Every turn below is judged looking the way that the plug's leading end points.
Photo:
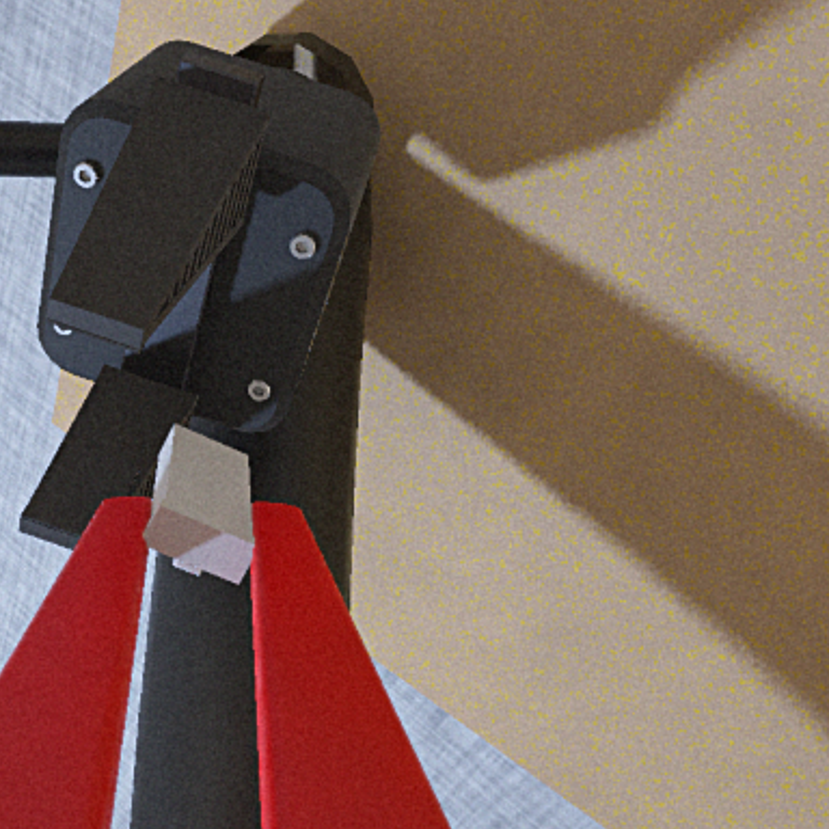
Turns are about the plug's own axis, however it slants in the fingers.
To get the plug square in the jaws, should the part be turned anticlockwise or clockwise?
anticlockwise
